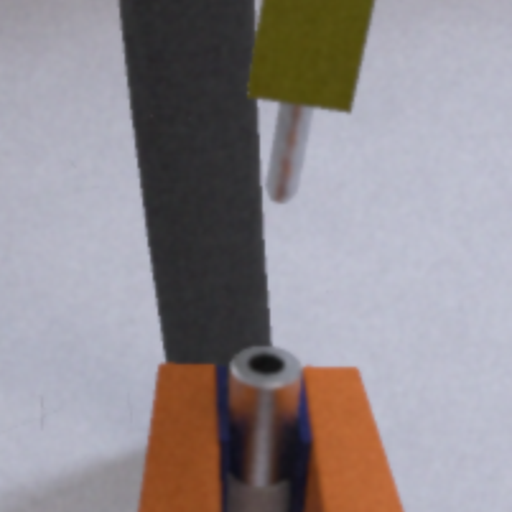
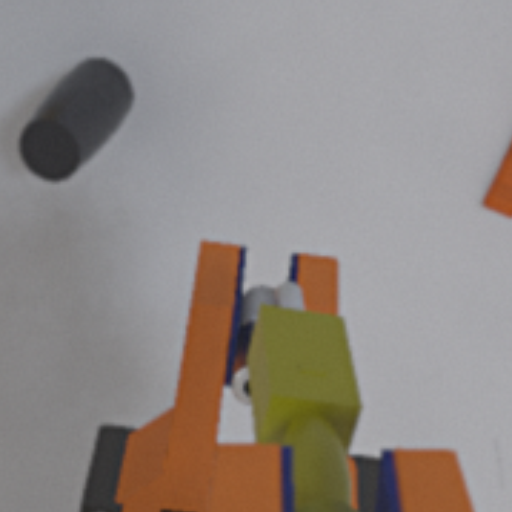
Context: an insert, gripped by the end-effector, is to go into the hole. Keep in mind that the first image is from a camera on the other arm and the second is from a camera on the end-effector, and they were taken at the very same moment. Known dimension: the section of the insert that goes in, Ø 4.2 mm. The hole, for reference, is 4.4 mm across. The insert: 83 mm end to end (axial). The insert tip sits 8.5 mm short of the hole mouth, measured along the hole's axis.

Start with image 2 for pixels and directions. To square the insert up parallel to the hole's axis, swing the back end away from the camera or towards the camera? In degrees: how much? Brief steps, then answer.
Tip at x=287, y=289
50 mm back along its center line: x=318, y=493
If it were straight, that would be at x=275, y=497
The difference has a component of 4.9 px towards the camera
At about 6.38 px/mm, that's 4.9 / 6.38 = 0.8 mm
Its back end leans asin(0.8 / 50) = 1° that way, so its tip points away from the camera
=> 1° away
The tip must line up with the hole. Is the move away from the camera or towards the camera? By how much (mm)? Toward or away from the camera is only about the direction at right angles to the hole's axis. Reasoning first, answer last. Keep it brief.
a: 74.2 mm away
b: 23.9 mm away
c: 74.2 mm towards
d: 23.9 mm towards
Image 2: tip at x=287, y=289, hole at x=255, y=388
Image 1: tip at x=279, y=198, hole at x=266, y=364
Let g be the gap along the axis, d the offset away from image 2's camera, and s the offset to the right in image 2
s ≈ 3.9 mm
In image 2 it looks -15.2 mm out along the axis: 0.56 g + 0.83 d - 0.01 s = -15.2
In image 1 it looks 20.9 mm out along the axis: 0.82 g - 0.57 d + 0.09 s = 20.9
Solving: g = 8.4 mm, d = -23.9 mm
=> b
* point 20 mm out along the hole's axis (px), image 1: x=278, y=206
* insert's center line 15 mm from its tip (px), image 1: x=300, y=83
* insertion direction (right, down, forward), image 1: [-0.02, 0.78, 0.63]
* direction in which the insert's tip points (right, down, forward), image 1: [-0.13, 0.79, 0.61]
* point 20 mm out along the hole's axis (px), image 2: x=249, y=460
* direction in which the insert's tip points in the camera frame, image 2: [-0.07, -0.64, 0.76]
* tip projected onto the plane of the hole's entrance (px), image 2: x=289, y=261
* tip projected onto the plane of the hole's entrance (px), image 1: x=275, y=257
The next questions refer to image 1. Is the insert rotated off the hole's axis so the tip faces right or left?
left
